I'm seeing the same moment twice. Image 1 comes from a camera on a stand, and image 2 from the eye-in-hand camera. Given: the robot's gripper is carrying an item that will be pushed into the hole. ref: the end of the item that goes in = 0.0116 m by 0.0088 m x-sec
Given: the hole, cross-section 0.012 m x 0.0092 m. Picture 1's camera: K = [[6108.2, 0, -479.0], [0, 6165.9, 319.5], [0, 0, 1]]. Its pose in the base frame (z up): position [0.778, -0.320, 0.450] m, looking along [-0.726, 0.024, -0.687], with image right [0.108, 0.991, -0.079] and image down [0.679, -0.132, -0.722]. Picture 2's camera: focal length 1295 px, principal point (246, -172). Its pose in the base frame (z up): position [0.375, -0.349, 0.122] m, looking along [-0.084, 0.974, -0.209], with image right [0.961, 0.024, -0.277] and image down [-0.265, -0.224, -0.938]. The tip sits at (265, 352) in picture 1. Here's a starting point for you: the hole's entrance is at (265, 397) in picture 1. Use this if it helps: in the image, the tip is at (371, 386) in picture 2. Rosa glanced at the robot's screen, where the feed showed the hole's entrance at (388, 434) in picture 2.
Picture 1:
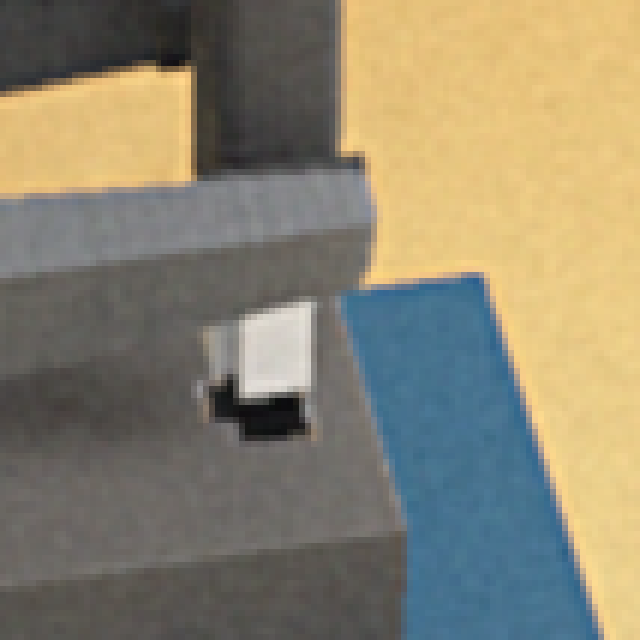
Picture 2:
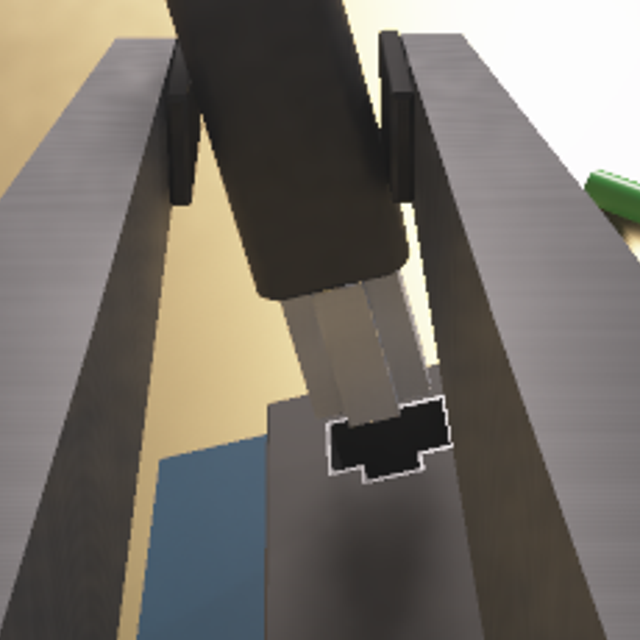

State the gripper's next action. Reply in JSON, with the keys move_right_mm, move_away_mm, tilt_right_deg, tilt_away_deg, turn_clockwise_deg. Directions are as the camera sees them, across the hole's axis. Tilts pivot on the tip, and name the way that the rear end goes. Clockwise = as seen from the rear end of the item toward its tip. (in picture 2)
{"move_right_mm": 0.2, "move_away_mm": 0.0, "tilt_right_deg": 0, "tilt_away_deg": 0, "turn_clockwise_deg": 0}
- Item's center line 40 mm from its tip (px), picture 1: (267, 37)
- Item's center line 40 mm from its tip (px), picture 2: (264, 23)
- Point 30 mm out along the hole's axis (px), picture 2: (309, 172)
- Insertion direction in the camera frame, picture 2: [0.28, 0.94, 0.21]
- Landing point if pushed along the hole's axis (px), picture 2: (386, 435)
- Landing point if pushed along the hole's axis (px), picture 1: (264, 396)
